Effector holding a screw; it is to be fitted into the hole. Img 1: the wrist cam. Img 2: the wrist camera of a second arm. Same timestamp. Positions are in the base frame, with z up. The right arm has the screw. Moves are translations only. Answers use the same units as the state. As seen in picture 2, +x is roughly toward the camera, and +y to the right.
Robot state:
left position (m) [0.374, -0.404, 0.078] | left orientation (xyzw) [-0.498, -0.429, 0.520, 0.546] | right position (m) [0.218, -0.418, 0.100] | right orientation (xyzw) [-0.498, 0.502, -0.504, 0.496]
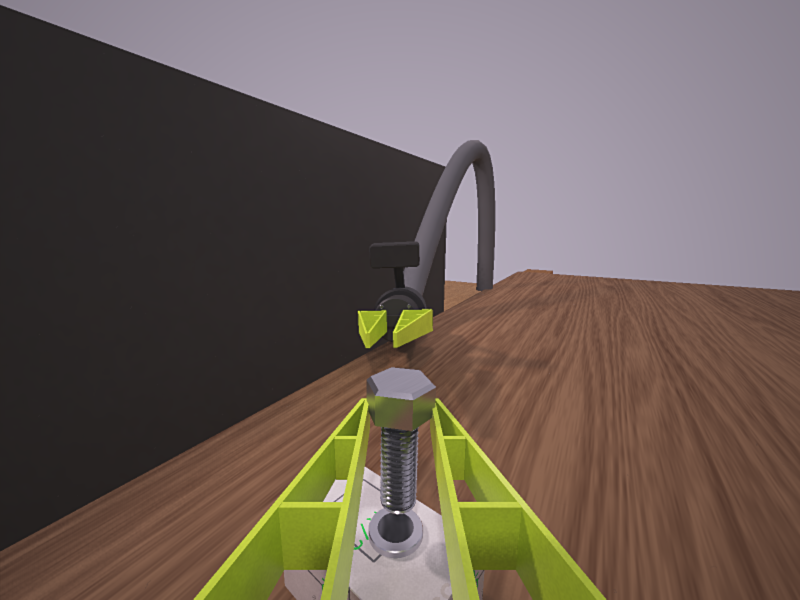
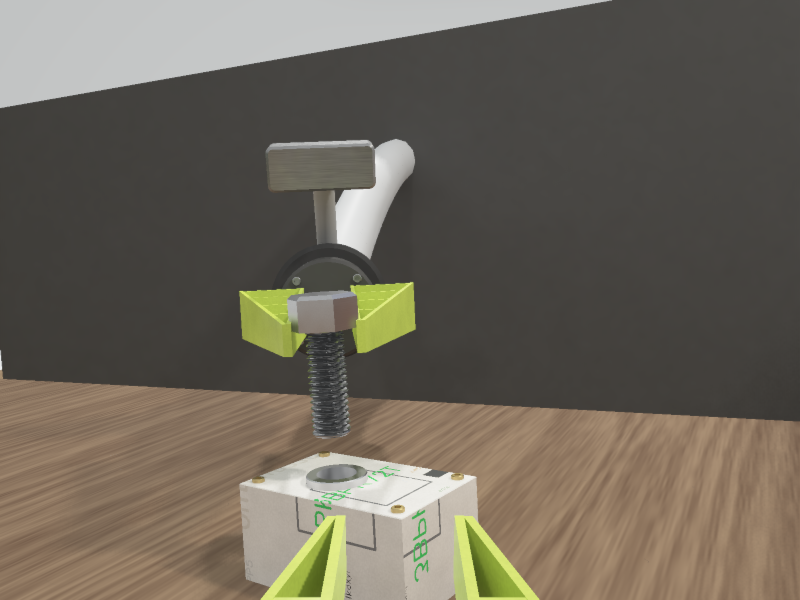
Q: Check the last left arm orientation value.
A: [-0.498, -0.429, 0.520, 0.546]
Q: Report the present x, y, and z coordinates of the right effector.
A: [0.218, -0.418, 0.100]
